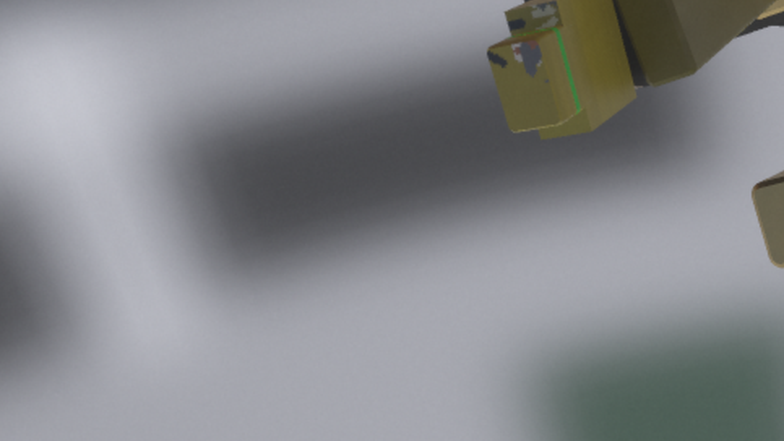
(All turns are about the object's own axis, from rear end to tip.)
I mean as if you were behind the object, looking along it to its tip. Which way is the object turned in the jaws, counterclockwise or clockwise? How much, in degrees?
counterclockwise, 8°

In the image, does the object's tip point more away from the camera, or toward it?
toward

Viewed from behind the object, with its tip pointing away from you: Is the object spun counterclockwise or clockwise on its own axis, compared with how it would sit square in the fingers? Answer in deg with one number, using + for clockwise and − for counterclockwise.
-8

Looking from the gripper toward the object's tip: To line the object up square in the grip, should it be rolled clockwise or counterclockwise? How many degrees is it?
clockwise, 8°
